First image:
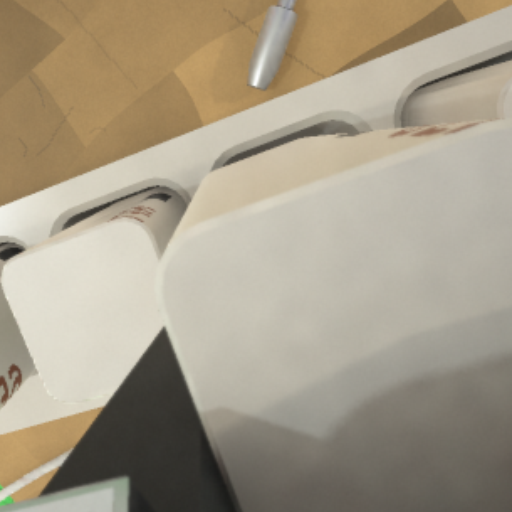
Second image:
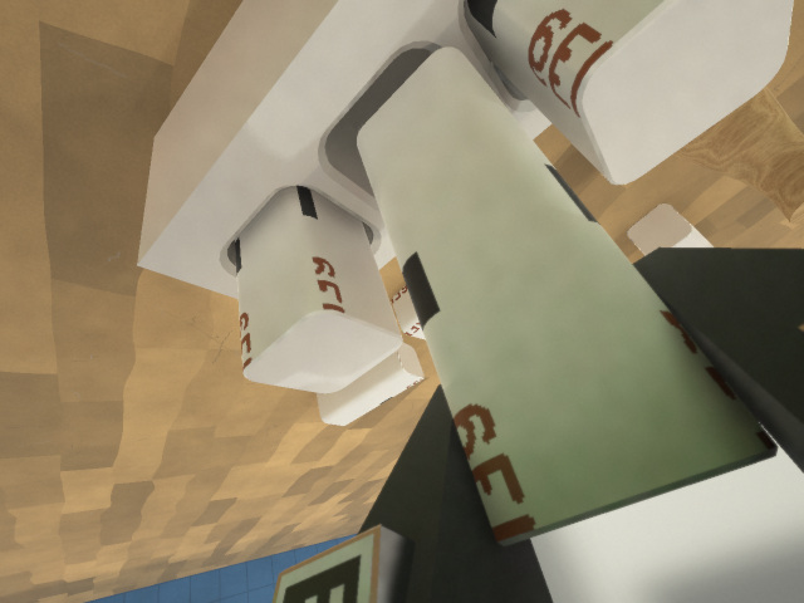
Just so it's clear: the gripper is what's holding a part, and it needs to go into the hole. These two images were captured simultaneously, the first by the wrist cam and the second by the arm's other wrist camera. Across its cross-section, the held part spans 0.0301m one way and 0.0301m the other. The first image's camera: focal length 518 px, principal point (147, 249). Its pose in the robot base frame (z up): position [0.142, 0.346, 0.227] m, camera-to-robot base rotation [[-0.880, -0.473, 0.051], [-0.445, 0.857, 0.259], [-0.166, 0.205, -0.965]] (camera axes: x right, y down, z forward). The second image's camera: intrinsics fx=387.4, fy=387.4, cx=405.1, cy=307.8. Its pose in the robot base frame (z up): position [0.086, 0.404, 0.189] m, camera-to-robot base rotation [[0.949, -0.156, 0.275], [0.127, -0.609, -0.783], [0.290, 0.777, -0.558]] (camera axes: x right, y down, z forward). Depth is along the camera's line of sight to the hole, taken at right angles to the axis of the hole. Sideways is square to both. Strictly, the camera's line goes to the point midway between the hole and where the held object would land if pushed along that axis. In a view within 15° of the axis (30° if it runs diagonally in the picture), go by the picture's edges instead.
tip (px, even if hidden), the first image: (277, 217)
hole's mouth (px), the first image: (303, 209)
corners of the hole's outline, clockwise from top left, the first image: (207, 165), (356, 109), (401, 255), (255, 299)
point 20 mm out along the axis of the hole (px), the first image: (316, 223)
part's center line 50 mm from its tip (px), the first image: (315, 267)
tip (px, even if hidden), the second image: (433, 134)
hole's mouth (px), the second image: (411, 147)
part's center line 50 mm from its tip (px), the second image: (523, 294)
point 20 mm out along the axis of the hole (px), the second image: (438, 196)
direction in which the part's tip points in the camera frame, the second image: [-0.27, -0.79, 0.55]
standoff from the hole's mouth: 2 mm
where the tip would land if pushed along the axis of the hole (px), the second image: (431, 130)
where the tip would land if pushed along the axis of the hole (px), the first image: (276, 216)

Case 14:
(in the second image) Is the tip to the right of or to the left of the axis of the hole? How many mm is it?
right, 6 mm

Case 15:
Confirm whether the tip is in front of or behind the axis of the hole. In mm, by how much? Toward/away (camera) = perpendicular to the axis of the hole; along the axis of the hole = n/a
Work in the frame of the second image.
in front, 1 mm

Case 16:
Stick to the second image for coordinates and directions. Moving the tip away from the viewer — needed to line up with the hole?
yes

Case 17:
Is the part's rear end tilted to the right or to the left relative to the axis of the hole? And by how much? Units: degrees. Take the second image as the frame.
left, 1.7 degrees

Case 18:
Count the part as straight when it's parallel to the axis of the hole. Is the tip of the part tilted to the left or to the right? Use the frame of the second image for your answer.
The tip is tilted to the right.

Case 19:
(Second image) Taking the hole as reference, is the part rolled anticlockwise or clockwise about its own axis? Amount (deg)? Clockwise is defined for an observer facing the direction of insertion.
0.0 degrees

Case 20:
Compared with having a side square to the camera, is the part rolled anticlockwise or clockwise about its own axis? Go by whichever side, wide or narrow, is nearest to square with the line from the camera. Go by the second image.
anticlockwise

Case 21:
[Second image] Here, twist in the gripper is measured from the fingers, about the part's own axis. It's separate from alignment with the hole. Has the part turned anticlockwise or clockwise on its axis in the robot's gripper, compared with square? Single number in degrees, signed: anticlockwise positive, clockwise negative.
0.0
